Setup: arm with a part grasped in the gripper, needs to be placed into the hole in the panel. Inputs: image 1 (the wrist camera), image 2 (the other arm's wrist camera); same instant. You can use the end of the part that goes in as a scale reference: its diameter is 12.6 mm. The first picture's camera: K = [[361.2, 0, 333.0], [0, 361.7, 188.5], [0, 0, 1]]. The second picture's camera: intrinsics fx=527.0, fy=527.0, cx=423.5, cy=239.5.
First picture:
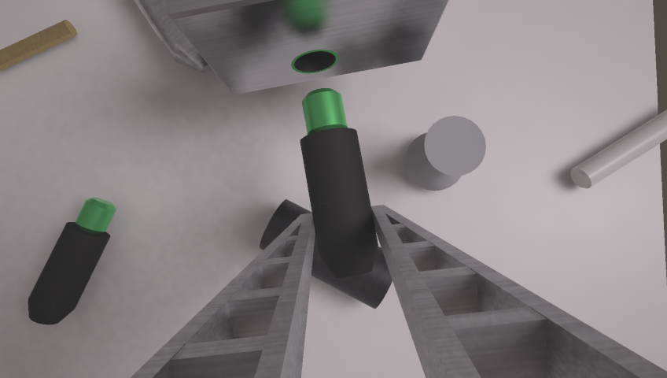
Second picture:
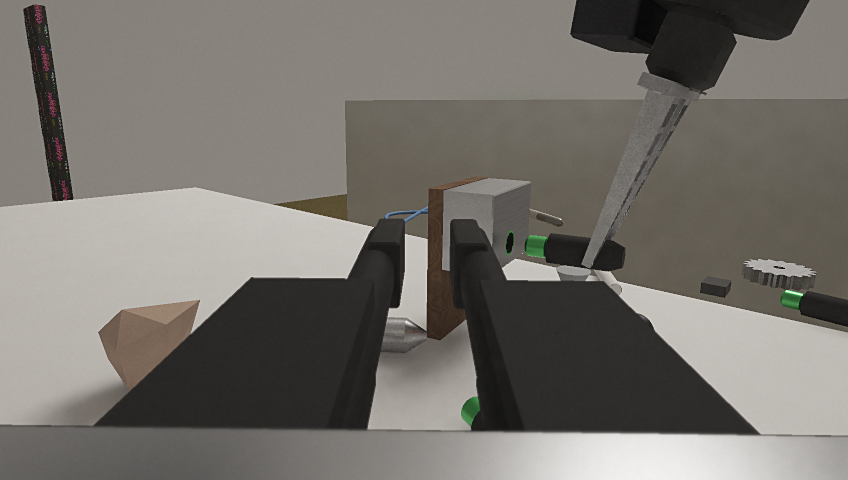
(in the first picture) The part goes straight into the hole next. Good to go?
Yes. It's lined up and straight, so slide it straight in.
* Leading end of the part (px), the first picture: (320, 94)
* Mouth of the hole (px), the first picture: (315, 62)
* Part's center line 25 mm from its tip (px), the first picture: (334, 172)
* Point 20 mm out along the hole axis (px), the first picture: (326, 122)
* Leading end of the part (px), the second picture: (526, 245)
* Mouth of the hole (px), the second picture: (509, 242)
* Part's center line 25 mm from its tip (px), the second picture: (568, 250)
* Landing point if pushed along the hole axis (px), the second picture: (509, 242)
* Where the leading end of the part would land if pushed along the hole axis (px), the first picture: (315, 61)
